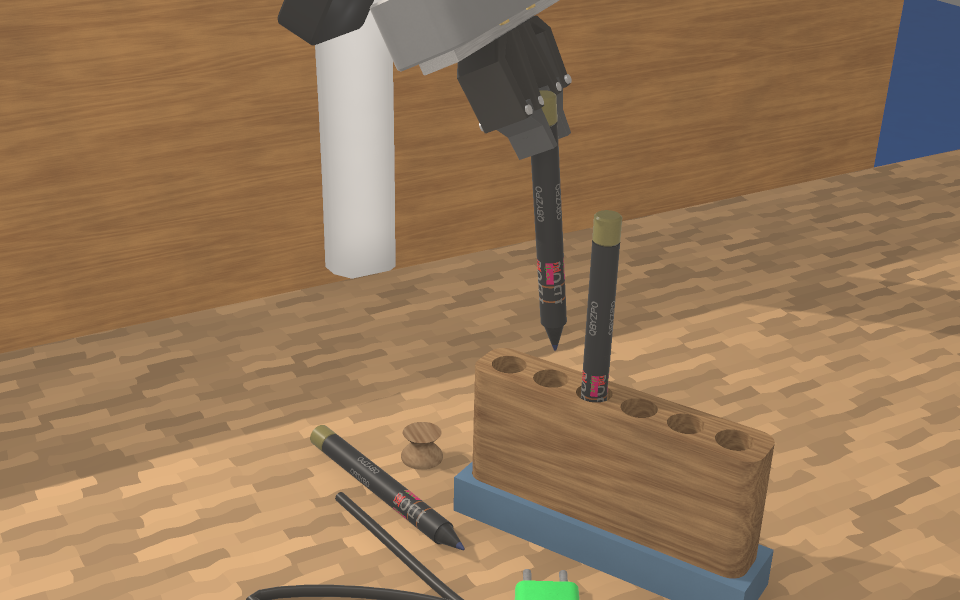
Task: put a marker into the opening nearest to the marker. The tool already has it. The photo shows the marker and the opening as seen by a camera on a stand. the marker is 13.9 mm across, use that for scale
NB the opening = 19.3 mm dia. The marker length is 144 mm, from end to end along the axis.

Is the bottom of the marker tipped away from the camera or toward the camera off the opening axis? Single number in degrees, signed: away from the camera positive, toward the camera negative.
2.9
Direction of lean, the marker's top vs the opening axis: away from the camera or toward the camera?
toward
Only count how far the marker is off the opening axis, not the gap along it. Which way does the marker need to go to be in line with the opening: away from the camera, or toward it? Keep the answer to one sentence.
It needs to go toward the camera.
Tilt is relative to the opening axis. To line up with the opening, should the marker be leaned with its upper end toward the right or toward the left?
Its upper end should be leaned toward the right.
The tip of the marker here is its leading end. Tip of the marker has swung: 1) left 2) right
2
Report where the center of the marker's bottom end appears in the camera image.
(555, 350)
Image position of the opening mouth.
(550, 378)
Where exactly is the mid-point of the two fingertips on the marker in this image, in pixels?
(545, 146)
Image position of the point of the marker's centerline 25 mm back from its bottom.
(553, 309)
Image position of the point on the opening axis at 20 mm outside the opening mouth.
(552, 345)
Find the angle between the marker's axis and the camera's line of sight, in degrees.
58.3°
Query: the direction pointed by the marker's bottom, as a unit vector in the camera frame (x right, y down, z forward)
[0.08, 0.87, 0.49]
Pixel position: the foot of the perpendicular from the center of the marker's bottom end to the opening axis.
(552, 353)
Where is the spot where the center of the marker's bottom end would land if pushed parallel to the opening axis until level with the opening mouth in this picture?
(553, 374)
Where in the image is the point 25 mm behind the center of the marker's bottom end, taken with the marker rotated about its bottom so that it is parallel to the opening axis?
(557, 308)
